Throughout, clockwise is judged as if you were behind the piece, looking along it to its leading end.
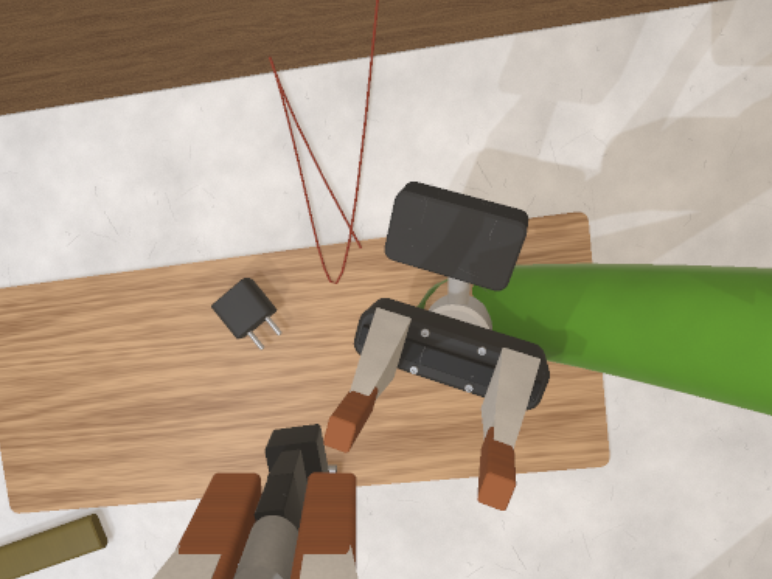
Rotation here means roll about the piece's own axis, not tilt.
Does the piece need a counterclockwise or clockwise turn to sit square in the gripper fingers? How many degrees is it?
clockwise, 9 degrees
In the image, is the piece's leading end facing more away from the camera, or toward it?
away
